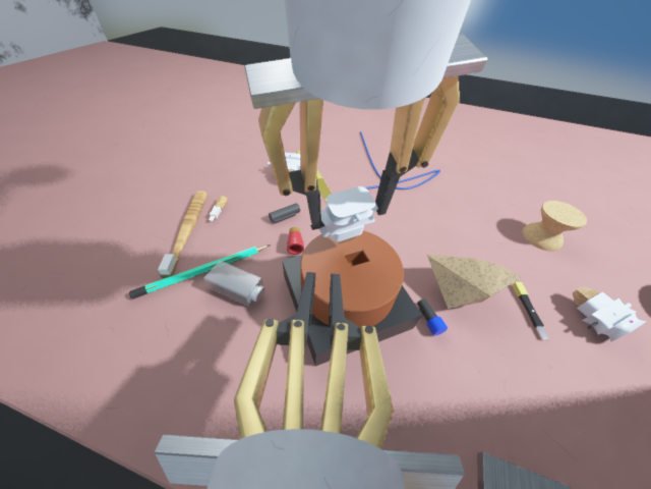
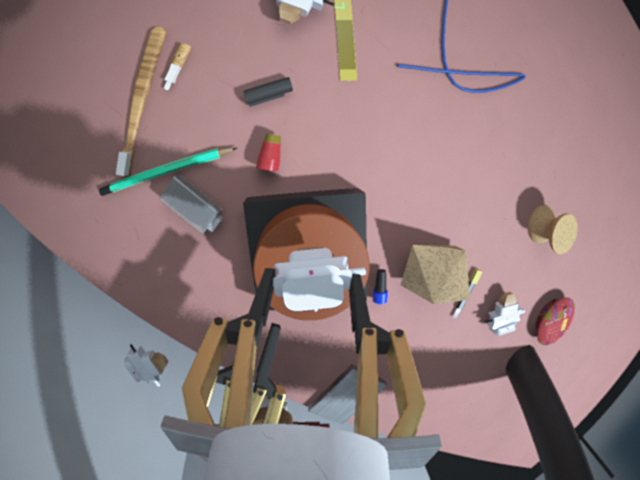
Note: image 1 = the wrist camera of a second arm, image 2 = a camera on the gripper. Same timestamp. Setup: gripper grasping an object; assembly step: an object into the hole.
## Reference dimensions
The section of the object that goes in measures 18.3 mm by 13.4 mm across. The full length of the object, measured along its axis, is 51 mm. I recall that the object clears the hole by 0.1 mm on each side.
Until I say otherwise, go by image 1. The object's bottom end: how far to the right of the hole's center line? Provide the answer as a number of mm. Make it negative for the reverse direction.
-14.9
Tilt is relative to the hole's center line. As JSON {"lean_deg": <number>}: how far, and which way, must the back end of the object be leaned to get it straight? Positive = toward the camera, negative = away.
{"lean_deg": -8.8}
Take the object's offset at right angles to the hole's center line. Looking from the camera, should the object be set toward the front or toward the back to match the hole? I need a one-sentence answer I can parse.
It should be set toward the front.
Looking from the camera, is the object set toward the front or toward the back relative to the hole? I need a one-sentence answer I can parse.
It is set toward the back.
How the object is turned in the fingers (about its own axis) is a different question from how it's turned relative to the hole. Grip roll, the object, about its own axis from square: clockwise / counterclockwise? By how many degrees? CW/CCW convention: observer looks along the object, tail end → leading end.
counterclockwise, 8.5°
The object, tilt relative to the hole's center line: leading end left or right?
left
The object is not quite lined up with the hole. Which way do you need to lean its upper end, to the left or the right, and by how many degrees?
To the left, 2.3°
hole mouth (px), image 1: [356, 257]
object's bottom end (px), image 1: [342, 239]
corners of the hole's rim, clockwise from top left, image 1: [344, 254], [362, 249], [369, 260], [350, 266]
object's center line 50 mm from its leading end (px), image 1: [350, 202]
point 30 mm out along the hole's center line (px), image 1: [361, 234]
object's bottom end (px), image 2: [310, 250]
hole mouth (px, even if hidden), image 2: [320, 264]
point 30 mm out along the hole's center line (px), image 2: [325, 281]
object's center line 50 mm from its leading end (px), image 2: [313, 292]
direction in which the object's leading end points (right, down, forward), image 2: [-0.05, -0.44, 0.89]
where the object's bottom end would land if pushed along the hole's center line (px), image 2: [309, 246]
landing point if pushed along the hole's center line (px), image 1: [341, 247]
